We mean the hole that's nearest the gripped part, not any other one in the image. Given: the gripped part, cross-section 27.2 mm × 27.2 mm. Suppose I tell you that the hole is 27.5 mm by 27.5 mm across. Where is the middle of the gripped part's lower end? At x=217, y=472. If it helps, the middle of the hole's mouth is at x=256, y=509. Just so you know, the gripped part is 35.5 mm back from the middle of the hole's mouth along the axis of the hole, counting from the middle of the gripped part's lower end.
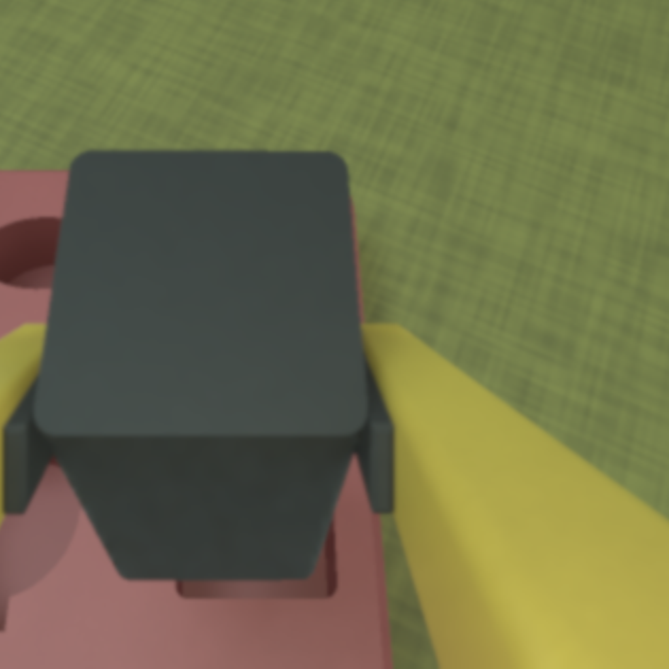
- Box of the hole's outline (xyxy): [174, 428, 338, 599]
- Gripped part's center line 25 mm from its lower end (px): x=214, y=415

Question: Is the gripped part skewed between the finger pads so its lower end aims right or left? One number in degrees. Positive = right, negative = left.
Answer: 0
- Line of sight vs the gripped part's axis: 15°
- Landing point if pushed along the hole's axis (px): x=222, y=526

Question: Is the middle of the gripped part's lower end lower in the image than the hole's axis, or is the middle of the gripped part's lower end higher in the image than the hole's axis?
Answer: Lower

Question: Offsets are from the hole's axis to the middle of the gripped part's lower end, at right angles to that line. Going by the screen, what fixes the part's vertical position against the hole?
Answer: Bring it higher
